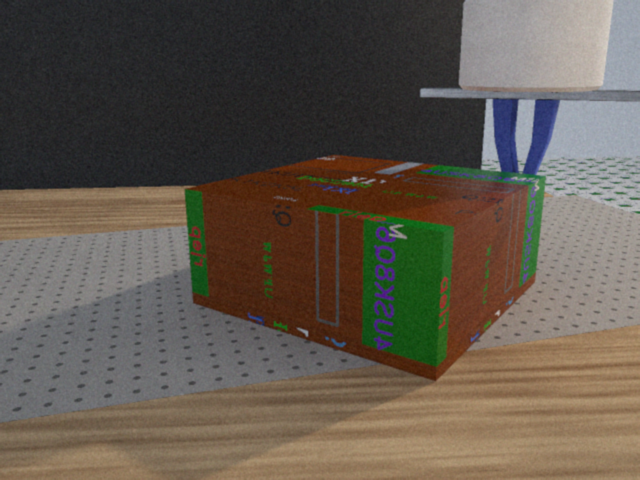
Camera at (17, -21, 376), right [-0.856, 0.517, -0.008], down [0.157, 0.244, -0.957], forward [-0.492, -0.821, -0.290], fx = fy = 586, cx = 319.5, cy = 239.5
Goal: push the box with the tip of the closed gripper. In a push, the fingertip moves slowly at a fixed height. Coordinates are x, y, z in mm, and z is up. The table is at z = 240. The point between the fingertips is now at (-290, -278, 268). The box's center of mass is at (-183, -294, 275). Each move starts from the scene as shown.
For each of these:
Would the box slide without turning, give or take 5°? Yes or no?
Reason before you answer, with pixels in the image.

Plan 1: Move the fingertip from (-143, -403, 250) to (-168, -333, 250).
Center of mass: (371, 238)
Path: (239, 243) to (318, 263)
The line of the push goes through the center of mass.
That leaves almost no lever to turn it.
Answer: Yes

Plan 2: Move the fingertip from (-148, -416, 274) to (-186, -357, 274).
Center of mass: (371, 238)
Path: (236, 206) to (322, 216)
Looking along the push, its line passes 37 mm left of the center of mass.
Pushing on the left turns it clockwise.
Answer: No
